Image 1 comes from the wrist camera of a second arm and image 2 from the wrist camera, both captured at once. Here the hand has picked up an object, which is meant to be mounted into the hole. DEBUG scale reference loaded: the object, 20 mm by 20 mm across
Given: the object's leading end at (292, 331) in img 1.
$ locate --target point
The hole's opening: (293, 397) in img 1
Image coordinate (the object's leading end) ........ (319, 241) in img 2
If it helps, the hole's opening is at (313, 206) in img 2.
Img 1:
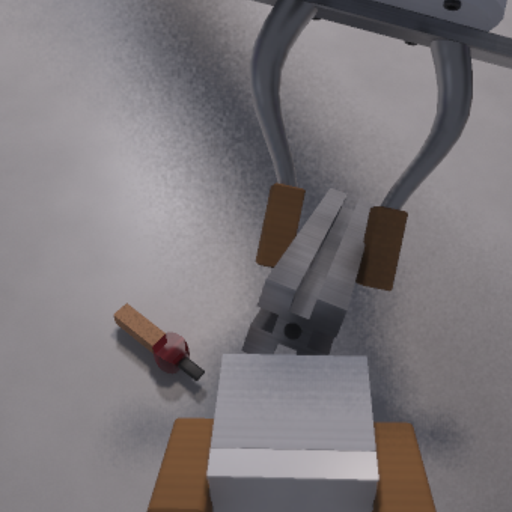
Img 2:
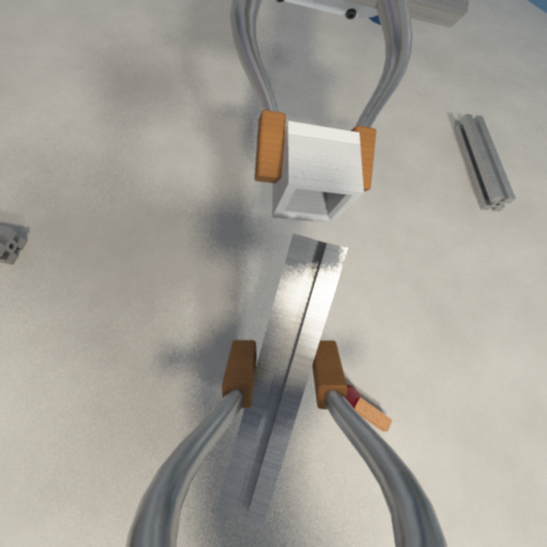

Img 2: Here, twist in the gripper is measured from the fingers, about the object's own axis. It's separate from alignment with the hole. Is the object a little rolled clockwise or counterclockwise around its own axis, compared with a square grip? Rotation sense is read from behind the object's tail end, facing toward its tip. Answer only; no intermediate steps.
counterclockwise
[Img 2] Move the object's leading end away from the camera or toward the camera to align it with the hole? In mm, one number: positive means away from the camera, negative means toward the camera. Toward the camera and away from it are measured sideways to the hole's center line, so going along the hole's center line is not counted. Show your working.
Img 2: tip at (319, 241), hole at (313, 206)
Img 1: tip at (292, 331), hole at (293, 397)
Let g be the gap along the axis, d the offset away from img 2's camera, and s the offset to the right in img 2
s ≈ 1.6 mm
In img 2 it looks 13.4 mm out along the axis: 0.89 g + 0.45 d = 13.4
In img 1 it looks 15.2 mm out along the axis: 0.82 g - 0.54 d + 0.2 s = 15.2
Solving: g = 16.4 mm, d = -2.7 mm
Answer: 2.7
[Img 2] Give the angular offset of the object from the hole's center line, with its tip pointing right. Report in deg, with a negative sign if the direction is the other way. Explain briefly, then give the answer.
Tip at (319, 241)
50 mm back along its center line: (284, 359)
If it were straight, that would be at (323, 376)
The difference has a component of 40.9 px left
At about 2.65 px/mm, that's 40.9 / 2.65 = 15.4 mm
Its tail end leans asin(15.4 / 50) = 18° that way, so its tip points right
Answer: 18
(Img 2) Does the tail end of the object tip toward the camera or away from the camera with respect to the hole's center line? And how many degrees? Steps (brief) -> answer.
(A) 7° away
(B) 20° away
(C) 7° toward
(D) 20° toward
If it were straight, the object would be seen about 69° from end-on
It's seen about 89° from end-on
Its tail end leans 89 - 69 = 20° away from the camera, so its tip points toward the camera
Answer: B
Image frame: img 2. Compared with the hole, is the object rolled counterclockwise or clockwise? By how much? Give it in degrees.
counterclockwise, 16°
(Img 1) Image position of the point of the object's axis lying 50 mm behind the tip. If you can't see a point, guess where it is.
(322, 266)
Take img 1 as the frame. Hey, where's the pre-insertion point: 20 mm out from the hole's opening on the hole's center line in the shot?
(295, 328)
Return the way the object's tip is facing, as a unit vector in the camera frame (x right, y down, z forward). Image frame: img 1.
[-0.20, 0.29, -0.94]
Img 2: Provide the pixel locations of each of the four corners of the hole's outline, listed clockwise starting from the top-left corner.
(297, 190), (347, 196), (327, 218), (284, 214)
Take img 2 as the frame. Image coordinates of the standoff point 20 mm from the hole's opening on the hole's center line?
(315, 252)
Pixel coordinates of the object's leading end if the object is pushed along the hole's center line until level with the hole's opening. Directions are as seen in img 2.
(317, 202)
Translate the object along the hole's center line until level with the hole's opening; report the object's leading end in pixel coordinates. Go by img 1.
(291, 389)
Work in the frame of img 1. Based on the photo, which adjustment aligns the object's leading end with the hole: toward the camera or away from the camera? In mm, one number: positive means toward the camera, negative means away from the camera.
-3.1
